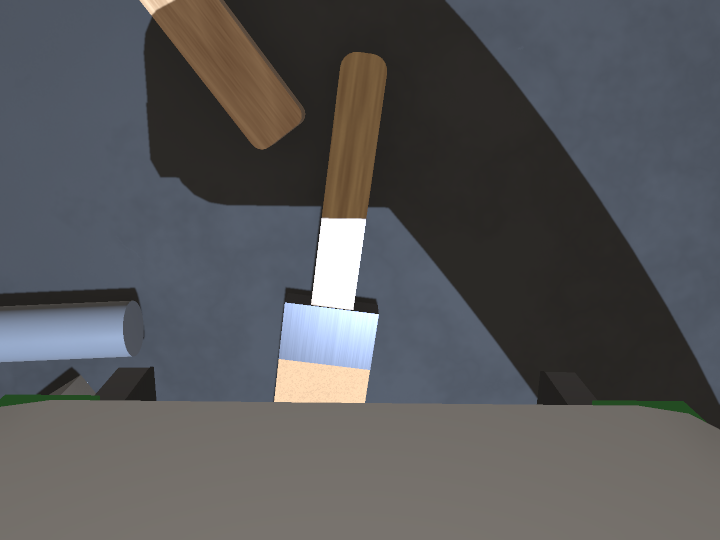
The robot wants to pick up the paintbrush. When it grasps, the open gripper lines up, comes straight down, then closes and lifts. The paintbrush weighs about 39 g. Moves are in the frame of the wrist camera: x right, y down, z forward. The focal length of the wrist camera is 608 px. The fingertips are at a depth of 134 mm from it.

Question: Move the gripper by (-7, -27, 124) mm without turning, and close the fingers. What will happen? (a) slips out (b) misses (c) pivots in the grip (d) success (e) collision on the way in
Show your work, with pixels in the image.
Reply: Open fingertips: (237, 266) and (435, 269)
Their height above the table: 8 mm
Way in: clear.
The fingers overlap it by 4 mm from their tips.
Width at the pads: 18 mm
Once gripped, the pads press on it about 5° from head-on.
Weight: about 39 g
Center of mass: (332, 300), 15 mm horizontally from the middle of where it's gripped
The pads can hold that.
Answer: d

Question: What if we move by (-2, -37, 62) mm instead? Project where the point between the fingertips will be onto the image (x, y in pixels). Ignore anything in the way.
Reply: (344, 235)

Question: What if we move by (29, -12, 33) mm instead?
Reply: (456, 321)

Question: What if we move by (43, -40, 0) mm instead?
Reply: (542, 203)

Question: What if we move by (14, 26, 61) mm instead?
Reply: (393, 431)
